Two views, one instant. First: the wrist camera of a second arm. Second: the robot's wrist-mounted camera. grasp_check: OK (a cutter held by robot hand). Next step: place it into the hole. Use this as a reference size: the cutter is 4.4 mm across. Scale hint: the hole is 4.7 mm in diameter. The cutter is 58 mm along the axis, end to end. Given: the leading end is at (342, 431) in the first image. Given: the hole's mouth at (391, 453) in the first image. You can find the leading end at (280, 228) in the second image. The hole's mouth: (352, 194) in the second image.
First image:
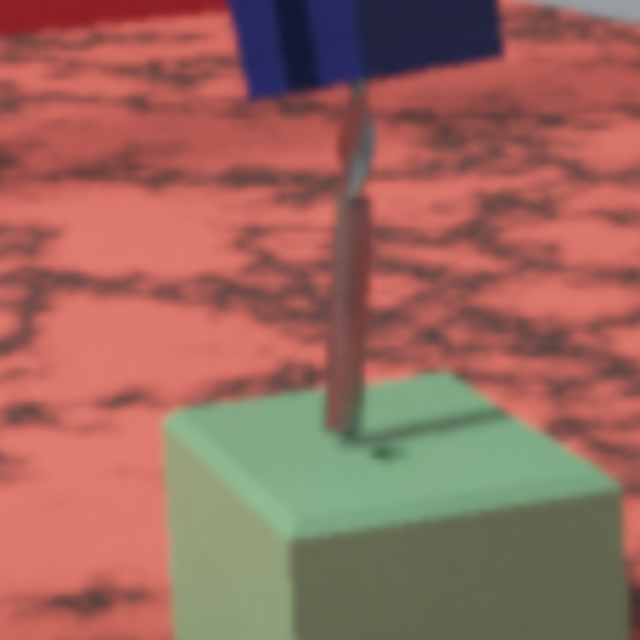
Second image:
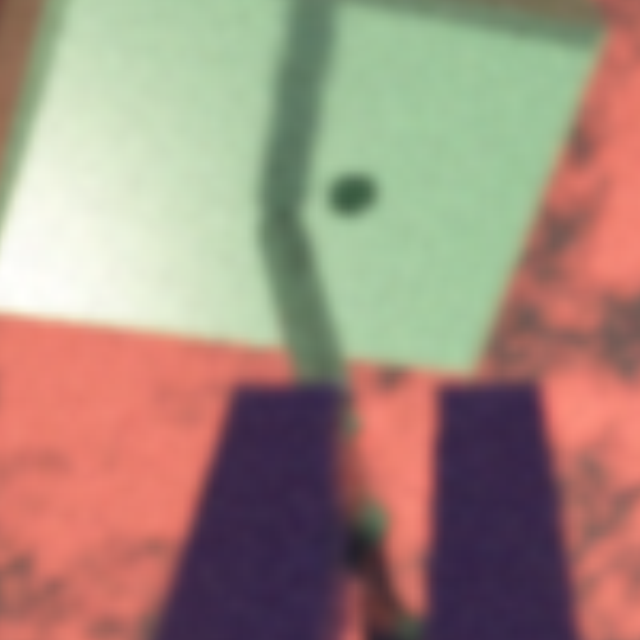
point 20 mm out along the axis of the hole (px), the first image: (382, 272)
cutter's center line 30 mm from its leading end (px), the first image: (355, 161)
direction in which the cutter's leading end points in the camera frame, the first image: [-0.05, 1.00, 0.07]
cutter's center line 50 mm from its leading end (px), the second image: (389, 624)
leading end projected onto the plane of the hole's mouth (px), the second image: (278, 219)
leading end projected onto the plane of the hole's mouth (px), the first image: (342, 444)

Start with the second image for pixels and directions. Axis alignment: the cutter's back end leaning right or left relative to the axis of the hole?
right

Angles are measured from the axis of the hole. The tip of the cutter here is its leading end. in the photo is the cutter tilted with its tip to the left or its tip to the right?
left

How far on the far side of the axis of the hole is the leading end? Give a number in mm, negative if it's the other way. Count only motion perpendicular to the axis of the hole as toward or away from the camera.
+0.7

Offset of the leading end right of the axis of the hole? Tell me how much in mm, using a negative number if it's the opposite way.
-6.5

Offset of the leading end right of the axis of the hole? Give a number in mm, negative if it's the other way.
-6.5

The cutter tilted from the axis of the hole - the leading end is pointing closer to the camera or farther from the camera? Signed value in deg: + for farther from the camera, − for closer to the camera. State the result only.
+6

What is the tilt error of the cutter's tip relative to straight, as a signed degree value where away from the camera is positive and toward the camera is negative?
+6°

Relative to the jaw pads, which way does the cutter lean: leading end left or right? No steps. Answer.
left
